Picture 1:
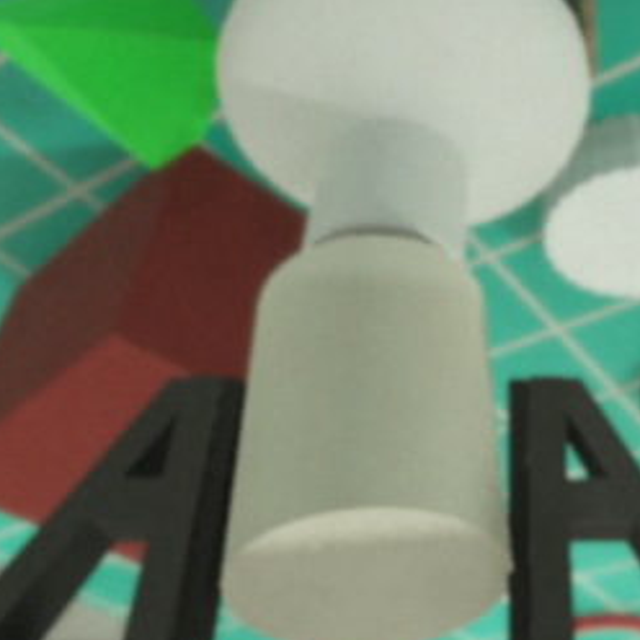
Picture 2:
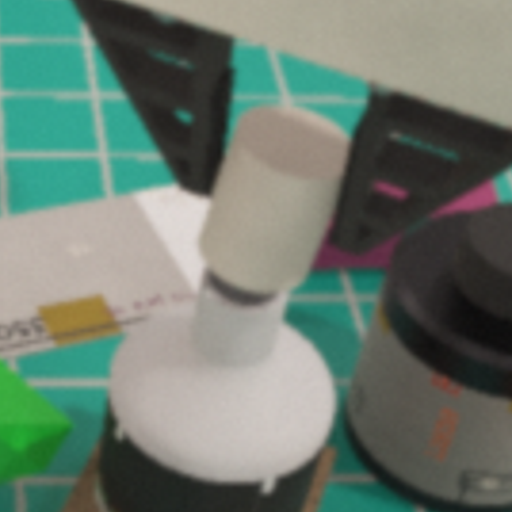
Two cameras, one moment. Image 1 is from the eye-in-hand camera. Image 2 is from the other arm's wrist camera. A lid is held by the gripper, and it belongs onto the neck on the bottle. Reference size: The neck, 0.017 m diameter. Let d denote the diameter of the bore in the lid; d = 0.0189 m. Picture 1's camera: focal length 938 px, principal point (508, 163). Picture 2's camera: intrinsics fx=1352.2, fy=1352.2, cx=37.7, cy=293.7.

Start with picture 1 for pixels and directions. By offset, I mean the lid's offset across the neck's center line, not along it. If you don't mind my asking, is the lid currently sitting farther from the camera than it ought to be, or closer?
closer

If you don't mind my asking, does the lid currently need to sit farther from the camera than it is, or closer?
farther

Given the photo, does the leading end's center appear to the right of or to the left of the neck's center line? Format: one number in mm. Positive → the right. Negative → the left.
-0.4

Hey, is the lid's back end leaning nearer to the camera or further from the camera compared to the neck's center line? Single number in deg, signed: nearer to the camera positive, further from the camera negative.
+4
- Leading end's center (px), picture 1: (373, 313)
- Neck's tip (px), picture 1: (381, 278)
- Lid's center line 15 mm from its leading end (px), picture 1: (371, 445)
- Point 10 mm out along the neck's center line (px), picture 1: (371, 358)
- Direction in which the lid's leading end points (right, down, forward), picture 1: [-0.10, -0.64, 0.77]
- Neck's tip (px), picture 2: (245, 281)
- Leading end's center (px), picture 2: (252, 254)
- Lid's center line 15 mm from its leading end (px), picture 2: (275, 194)
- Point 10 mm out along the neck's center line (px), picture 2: (254, 242)
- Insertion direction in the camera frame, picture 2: [-0.06, 0.73, 0.68]
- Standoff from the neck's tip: 5.7 mm
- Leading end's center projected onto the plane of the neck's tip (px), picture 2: (247, 276)
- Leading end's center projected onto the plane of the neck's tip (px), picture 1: (378, 268)
